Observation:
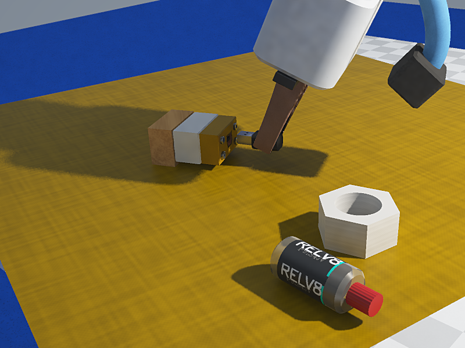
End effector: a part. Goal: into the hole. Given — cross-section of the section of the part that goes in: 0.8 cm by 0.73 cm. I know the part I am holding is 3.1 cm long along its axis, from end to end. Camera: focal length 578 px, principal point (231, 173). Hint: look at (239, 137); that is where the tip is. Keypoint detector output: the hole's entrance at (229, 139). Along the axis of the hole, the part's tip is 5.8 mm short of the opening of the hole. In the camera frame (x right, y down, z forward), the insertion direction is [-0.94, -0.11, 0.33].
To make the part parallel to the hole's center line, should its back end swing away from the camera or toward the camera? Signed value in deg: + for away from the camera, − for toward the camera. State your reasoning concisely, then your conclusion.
If it were straight, the part would be seen about 71° from end-on
It's seen about 67° from end-on
Its back end leans 71 - 67 = 4° toward the camera, so its tip points away from the camera
=> 4
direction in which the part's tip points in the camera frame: [-0.91, -0.14, 0.39]
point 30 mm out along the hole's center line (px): (270, 143)
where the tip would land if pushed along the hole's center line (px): (231, 136)
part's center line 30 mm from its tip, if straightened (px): (279, 141)
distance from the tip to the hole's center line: 3.8 mm
